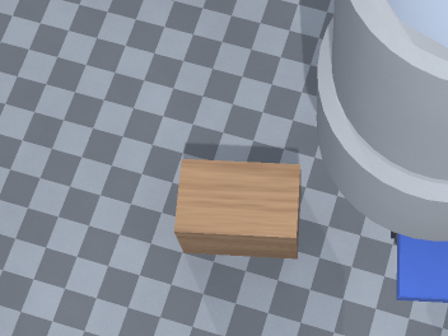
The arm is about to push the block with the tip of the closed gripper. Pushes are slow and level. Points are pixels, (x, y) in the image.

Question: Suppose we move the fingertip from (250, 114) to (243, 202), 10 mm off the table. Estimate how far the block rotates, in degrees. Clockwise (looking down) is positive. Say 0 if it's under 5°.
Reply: 0
